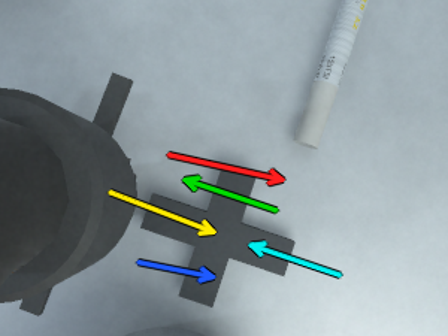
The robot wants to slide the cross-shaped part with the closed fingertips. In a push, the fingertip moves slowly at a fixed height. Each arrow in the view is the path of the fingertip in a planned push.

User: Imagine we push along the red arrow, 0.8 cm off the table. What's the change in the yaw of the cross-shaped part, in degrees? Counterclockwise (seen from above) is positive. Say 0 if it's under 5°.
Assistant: -45
